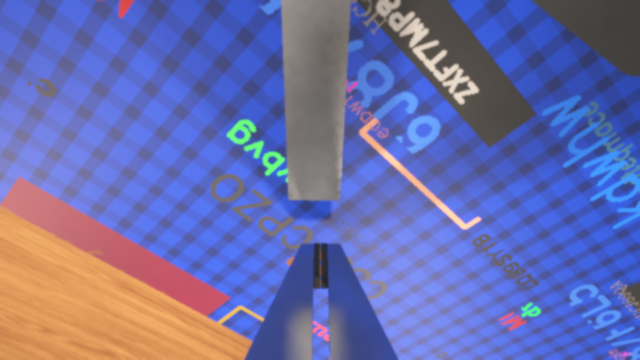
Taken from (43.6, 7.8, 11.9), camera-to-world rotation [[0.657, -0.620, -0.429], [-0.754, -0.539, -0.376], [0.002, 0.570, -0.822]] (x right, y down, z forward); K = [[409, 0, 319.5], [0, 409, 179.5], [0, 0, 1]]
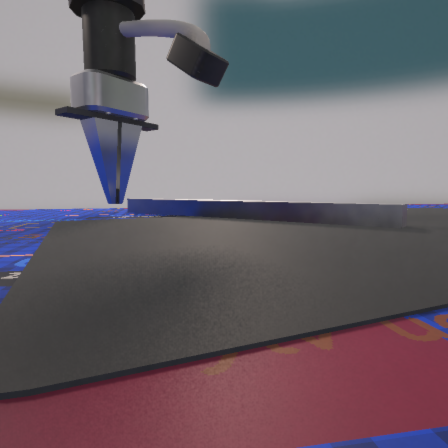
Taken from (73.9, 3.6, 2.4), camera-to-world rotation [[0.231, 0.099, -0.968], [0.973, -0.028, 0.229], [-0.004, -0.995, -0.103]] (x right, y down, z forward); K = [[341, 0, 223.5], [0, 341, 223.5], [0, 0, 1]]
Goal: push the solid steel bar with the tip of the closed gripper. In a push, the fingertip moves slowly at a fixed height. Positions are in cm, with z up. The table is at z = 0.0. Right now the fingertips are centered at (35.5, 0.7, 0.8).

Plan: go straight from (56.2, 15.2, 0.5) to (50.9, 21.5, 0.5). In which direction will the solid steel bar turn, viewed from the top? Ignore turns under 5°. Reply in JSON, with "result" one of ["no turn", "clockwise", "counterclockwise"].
{"result": "counterclockwise"}
